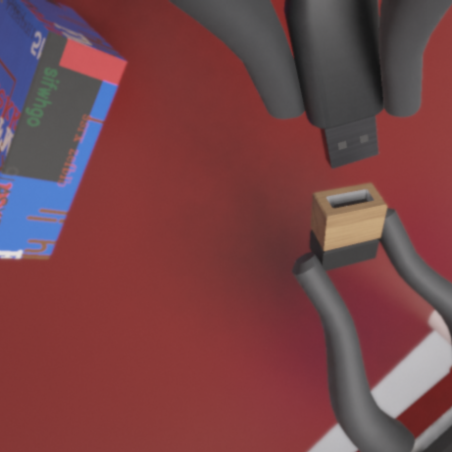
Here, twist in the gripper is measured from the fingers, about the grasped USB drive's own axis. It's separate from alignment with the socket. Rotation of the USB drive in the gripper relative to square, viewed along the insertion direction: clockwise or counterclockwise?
Counterclockwise
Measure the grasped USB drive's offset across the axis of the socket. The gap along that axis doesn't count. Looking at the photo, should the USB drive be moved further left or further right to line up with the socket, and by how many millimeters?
Further right, 1.0 mm
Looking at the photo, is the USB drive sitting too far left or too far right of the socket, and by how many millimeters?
Too far left, 1.0 mm
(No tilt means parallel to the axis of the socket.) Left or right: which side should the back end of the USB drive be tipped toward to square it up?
Right
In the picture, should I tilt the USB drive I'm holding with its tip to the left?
Yes
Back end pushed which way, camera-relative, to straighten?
Away from the camera.
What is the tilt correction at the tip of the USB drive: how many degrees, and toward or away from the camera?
2° toward the camera
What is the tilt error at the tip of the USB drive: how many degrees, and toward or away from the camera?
2° away from the camera
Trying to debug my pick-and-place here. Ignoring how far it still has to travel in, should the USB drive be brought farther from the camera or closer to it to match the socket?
Farther
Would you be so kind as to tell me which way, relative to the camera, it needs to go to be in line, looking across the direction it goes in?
Away from the camera
